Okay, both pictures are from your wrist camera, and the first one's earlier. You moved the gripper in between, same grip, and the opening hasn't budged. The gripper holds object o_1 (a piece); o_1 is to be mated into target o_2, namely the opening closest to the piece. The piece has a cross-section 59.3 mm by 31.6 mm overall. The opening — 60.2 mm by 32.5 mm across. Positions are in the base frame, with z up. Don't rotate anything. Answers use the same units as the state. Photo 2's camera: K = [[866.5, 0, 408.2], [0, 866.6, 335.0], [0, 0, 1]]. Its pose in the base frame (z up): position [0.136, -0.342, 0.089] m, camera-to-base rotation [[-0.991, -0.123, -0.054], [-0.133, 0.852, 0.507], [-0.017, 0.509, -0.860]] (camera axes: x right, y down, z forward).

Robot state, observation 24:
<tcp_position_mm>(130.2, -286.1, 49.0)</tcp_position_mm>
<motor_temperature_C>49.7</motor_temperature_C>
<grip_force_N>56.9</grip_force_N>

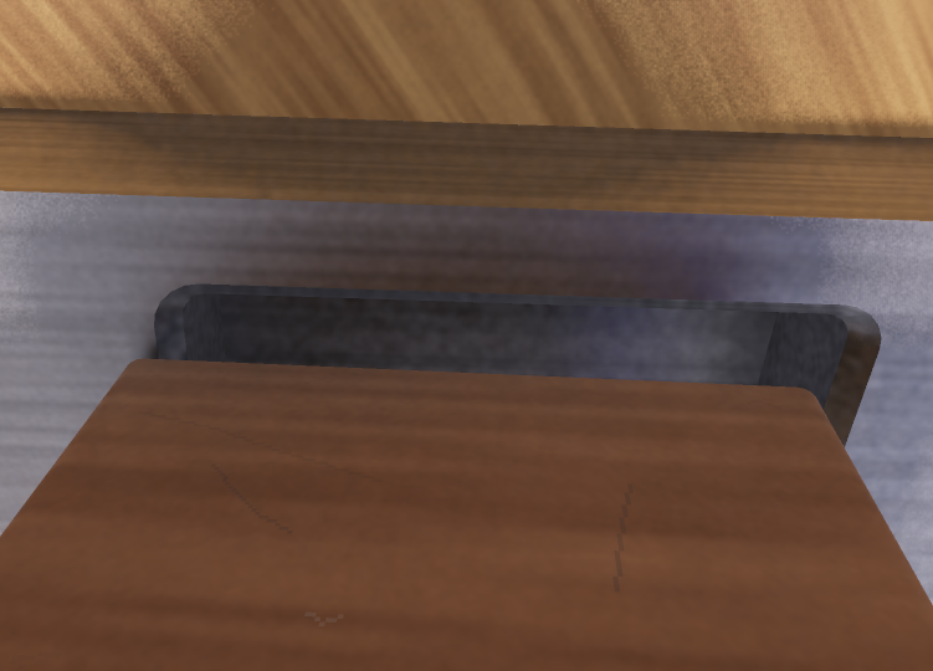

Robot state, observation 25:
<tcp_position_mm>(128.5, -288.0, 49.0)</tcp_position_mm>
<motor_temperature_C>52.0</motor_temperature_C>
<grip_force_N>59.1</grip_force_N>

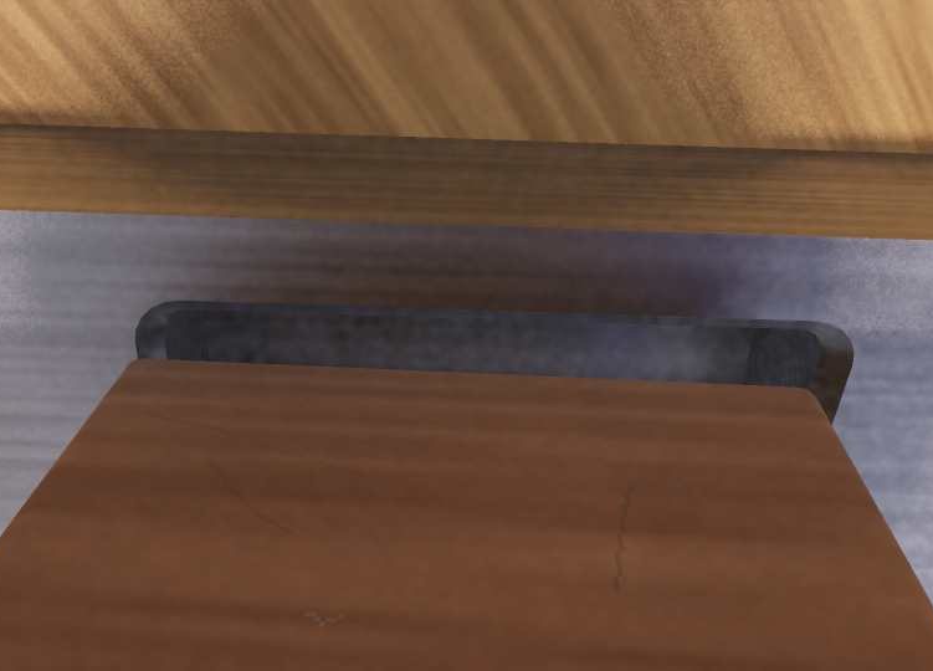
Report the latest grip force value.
59.1 N

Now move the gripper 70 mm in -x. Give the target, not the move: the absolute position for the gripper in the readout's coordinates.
(58.5, -288.0, 49.0)

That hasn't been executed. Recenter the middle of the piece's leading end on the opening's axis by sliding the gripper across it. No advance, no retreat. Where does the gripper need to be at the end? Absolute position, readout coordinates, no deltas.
(126.0, -289.4, 49.0)
